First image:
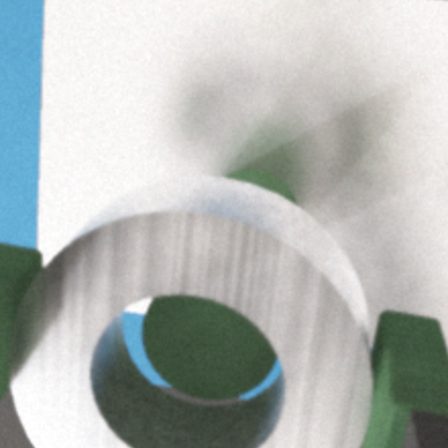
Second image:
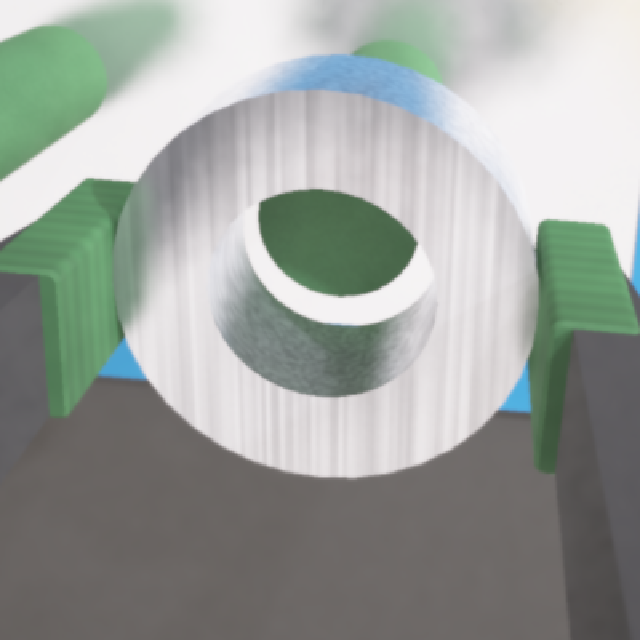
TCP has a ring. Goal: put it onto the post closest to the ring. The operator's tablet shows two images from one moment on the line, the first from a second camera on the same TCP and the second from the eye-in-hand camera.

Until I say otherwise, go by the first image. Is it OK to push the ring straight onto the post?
Yes. It's lined up and straight, so push it straight on.
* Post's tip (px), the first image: [210, 338]
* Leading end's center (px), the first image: [206, 329]
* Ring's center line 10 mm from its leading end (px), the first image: [196, 358]
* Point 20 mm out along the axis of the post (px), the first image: [189, 401]
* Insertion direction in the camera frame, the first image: [0.11, -0.30, 0.95]
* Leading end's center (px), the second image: [342, 236]
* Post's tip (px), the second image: [338, 223]
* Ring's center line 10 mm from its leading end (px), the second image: [331, 267]
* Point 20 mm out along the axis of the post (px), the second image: [312, 290]
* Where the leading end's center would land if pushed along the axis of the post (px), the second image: [342, 234]
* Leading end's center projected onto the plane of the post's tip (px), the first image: [207, 328]
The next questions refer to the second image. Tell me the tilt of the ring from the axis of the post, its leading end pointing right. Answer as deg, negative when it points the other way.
0
